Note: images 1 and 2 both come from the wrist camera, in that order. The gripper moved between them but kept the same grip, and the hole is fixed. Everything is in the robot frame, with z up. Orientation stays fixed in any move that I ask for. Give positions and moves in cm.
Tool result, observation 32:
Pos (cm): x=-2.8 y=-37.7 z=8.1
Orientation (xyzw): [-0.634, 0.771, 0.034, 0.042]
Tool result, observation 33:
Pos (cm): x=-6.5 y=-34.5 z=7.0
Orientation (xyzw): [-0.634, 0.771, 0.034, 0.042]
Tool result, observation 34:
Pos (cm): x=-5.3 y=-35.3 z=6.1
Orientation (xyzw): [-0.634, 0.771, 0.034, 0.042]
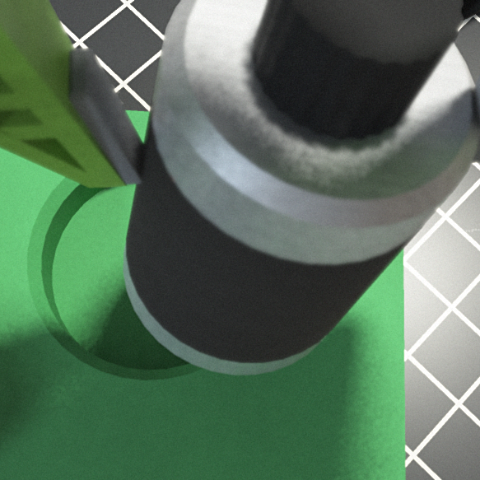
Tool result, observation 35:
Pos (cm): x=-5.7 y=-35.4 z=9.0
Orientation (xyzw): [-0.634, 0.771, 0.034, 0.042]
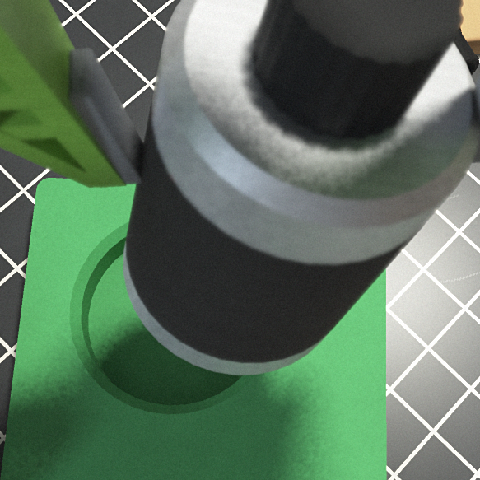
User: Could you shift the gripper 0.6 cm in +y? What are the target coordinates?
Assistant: x=-5.7 y=-34.8 z=9.0

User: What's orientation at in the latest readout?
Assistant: [-0.634, 0.771, 0.034, 0.042]

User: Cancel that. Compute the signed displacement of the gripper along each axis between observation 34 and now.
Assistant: x=-0.4 y=-0.1 z=2.9
